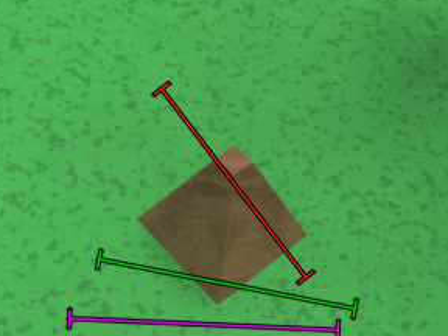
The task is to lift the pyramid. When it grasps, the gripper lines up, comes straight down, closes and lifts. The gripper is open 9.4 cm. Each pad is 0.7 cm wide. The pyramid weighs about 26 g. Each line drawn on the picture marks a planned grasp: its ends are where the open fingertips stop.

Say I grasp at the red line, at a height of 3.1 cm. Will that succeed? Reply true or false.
true
